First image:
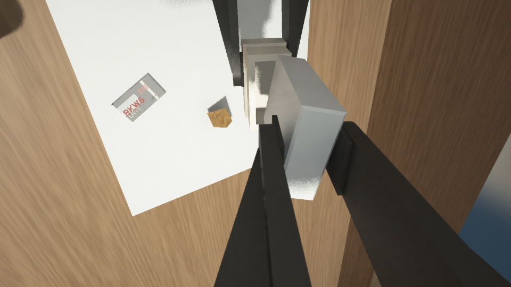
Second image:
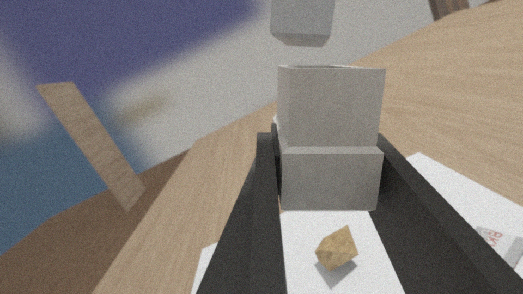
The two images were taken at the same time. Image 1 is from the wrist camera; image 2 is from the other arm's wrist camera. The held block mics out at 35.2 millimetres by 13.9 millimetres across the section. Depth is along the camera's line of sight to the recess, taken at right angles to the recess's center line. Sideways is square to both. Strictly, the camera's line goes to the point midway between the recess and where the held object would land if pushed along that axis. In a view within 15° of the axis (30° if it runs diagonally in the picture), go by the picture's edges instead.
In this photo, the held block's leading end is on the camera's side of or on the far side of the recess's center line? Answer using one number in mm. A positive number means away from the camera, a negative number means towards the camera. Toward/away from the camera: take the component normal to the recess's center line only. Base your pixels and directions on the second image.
-6.0
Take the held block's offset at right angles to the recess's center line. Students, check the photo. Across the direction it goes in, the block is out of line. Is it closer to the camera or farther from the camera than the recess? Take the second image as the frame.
Closer
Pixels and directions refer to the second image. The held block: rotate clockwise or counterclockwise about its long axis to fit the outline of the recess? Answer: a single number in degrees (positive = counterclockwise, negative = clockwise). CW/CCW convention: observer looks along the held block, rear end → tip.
11
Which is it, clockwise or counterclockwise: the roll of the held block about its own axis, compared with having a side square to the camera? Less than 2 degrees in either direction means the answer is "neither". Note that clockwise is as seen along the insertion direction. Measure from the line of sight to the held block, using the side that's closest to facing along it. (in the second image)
Clockwise
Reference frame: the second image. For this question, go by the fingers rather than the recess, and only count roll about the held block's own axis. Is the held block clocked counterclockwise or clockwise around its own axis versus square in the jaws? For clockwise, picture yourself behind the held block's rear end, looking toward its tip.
Clockwise
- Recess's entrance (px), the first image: (269, 94)
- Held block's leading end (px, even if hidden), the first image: (282, 89)
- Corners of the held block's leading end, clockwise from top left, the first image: (278, 55), (302, 60), (286, 119), (265, 115)
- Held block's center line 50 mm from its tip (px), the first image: (299, 135)
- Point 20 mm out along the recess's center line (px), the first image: (275, 108)
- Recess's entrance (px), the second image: (318, 66)
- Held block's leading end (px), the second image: (302, 43)
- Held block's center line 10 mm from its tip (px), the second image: (306, 5)
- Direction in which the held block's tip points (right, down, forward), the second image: [-0.06, 0.95, 0.29]
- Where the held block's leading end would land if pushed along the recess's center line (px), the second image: (301, 67)
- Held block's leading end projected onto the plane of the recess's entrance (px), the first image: (280, 85)
